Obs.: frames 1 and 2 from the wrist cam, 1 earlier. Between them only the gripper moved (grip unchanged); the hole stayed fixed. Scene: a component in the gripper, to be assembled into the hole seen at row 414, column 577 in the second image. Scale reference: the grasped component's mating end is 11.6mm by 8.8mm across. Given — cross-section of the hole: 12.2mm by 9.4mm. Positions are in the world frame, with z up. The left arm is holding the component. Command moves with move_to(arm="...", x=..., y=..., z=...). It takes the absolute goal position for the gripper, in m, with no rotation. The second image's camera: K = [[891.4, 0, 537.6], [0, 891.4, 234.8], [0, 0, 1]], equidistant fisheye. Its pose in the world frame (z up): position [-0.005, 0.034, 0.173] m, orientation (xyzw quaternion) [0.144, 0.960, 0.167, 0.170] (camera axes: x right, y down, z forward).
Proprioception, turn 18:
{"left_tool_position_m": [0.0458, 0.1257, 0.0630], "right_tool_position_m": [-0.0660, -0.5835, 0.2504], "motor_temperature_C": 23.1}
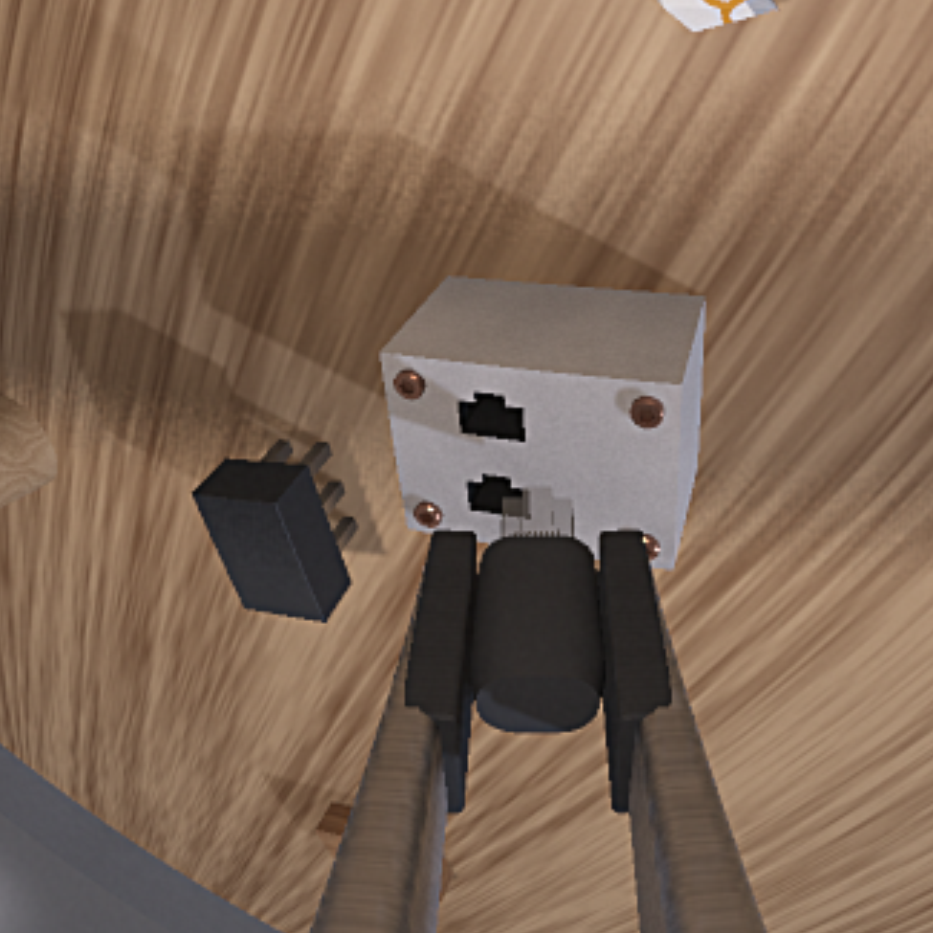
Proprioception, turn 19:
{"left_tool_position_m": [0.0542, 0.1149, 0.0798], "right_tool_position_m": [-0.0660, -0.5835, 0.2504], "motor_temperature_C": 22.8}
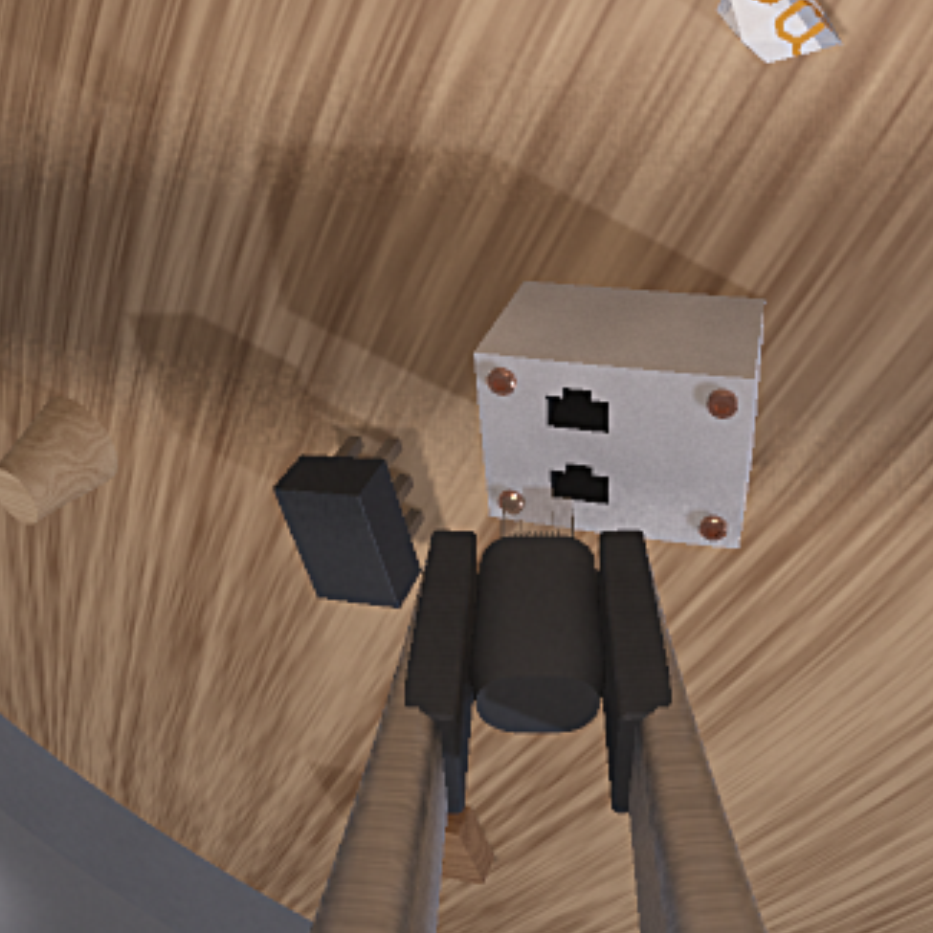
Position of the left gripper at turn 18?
[0.0458, 0.1257, 0.0630]
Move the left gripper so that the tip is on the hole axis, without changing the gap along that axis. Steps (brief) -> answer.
Now at [0.0542, 0.1149, 0.0798]
Move by [-0.0009, -0.0024, 0.0000]
x: 0.0542 - 0.0009 = 0.0533
y: 0.1149 - 0.0024 = 0.1125
z: 0.0798 + 0.0000 = 0.0798
Final answer: move_to(arm="left", x=0.0533, y=0.1125, z=0.0798)
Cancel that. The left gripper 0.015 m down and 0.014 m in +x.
move_to(arm="left", x=0.0682, y=0.1149, z=0.0648)
